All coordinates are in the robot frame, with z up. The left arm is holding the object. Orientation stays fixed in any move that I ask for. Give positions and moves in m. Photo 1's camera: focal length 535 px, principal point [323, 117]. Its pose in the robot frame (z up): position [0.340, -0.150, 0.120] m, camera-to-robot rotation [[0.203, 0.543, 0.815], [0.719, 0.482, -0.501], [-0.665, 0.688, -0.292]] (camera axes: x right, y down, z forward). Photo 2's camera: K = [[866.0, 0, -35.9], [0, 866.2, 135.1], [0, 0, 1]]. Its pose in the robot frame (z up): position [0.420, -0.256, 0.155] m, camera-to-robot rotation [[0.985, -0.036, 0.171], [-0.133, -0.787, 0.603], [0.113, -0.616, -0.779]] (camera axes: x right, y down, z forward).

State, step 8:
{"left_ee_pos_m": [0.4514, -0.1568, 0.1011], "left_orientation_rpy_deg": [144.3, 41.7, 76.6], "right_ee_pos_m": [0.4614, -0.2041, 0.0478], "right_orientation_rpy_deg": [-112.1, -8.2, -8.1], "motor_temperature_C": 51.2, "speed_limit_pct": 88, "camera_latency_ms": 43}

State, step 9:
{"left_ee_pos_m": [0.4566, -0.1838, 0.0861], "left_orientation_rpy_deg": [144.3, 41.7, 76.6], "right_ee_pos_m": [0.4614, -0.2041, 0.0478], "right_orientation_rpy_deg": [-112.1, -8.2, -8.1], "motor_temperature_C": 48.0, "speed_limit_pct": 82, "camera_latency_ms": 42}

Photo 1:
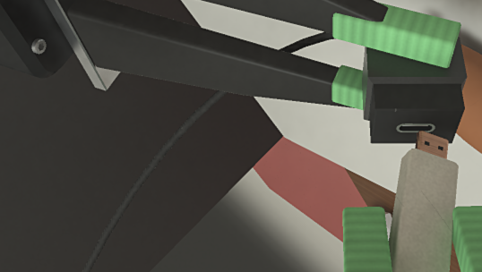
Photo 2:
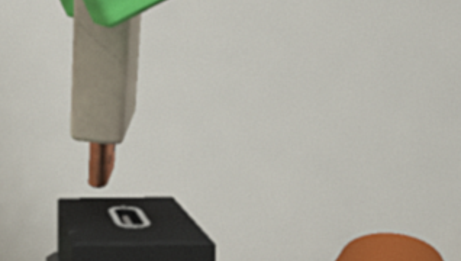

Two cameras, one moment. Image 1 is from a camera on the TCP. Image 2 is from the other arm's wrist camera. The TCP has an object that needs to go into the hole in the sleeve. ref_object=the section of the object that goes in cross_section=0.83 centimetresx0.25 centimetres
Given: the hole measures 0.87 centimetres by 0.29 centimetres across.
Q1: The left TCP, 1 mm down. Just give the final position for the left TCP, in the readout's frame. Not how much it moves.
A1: [0.4566, -0.1838, 0.0851]
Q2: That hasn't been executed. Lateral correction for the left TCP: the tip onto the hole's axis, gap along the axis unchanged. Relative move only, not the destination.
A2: [0.0023, -0.0029, 0.0027]
